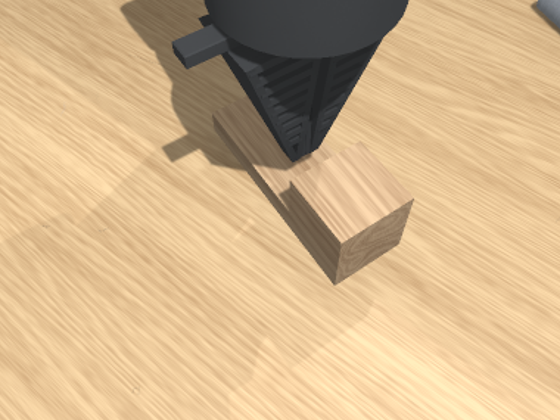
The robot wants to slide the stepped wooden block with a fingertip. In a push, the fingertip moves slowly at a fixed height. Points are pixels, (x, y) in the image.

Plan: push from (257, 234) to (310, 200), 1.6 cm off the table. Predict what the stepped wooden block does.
It slides, and turns counterclockwise by about 15° (seen from above).
